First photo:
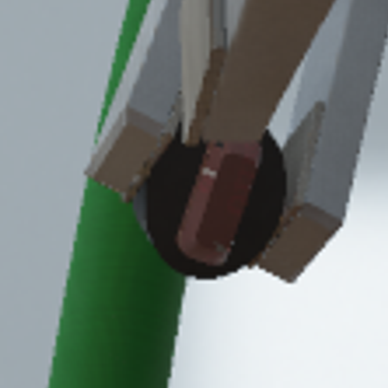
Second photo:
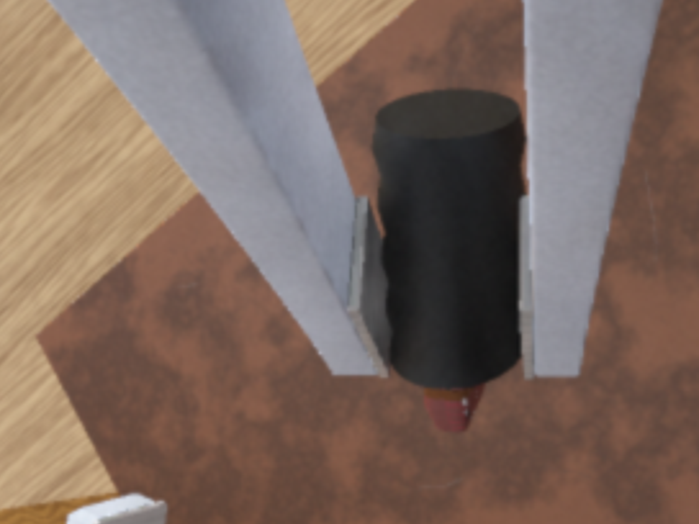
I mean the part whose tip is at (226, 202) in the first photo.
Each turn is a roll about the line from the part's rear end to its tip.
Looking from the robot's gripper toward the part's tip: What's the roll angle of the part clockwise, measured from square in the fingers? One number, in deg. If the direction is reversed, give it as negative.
9.4
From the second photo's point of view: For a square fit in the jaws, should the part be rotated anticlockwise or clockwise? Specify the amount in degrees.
9.4° anticlockwise
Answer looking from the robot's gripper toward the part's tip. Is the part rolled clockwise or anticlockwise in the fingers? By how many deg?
9.4° clockwise
